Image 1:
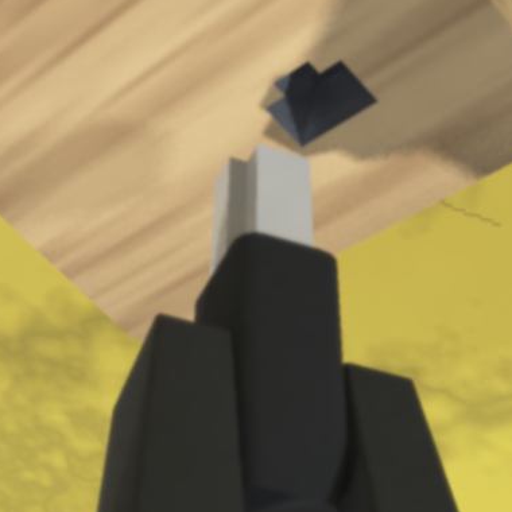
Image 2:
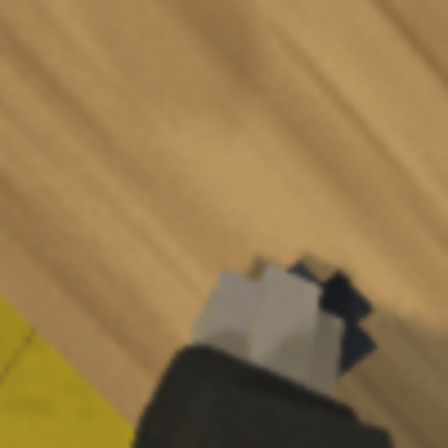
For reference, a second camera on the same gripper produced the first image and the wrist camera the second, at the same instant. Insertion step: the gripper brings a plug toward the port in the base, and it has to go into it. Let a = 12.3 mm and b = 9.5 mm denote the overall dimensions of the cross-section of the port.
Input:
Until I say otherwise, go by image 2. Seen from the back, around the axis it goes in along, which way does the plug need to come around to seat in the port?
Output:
Clockwise

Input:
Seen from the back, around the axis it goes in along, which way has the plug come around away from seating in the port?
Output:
Counterclockwise

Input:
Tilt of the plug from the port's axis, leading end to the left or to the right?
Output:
right

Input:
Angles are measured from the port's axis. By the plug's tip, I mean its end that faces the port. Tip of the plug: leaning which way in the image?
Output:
Right

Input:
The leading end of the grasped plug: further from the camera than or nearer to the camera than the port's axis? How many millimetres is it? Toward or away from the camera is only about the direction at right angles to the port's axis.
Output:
6 mm nearer

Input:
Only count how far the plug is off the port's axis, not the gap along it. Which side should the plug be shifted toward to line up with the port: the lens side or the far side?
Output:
the far side

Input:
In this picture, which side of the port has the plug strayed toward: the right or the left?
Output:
It has strayed toward the left.

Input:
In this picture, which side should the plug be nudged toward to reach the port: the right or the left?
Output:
It should be nudged toward the right.

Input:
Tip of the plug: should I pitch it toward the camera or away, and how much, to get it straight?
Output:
Away, 7°

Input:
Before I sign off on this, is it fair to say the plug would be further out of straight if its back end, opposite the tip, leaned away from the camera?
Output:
Yes
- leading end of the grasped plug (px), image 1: (264, 180)
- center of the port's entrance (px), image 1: (320, 105)
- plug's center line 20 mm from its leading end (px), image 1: (264, 318)
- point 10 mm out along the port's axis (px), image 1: (309, 151)
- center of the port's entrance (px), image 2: (311, 326)
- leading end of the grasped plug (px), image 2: (268, 320)
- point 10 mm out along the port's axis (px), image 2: (322, 373)
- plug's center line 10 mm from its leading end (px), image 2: (255, 386)
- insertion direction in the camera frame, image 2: [0.03, -0.30, 0.95]
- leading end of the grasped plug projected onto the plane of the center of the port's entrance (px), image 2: (259, 276)
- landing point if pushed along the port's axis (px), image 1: (278, 134)
